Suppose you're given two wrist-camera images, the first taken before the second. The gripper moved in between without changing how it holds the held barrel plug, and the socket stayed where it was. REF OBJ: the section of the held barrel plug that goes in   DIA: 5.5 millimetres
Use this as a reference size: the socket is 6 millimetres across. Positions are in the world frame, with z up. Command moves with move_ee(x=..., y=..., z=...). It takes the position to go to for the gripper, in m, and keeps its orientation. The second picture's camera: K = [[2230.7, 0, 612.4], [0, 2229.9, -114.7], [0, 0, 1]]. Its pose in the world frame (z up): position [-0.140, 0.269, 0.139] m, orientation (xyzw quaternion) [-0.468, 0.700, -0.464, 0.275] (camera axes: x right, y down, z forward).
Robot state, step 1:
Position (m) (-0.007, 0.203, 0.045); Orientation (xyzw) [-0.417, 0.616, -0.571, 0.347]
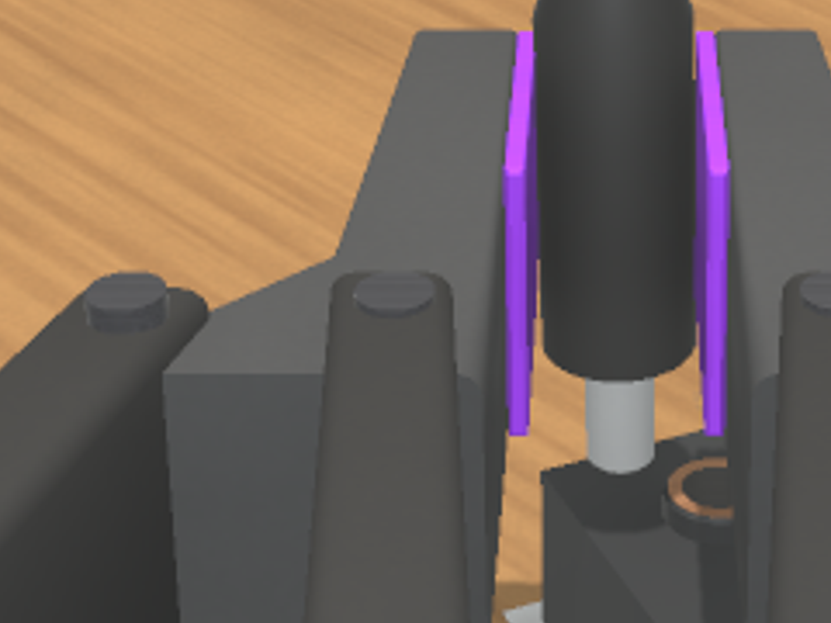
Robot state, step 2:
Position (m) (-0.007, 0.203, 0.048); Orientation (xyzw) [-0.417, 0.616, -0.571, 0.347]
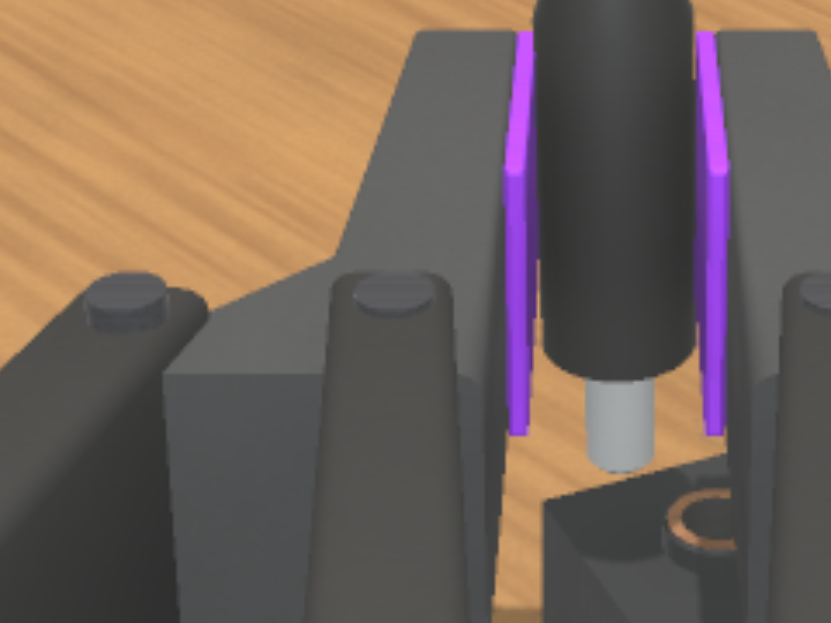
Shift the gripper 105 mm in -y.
move_ee(x=-0.007, y=0.098, z=0.048)
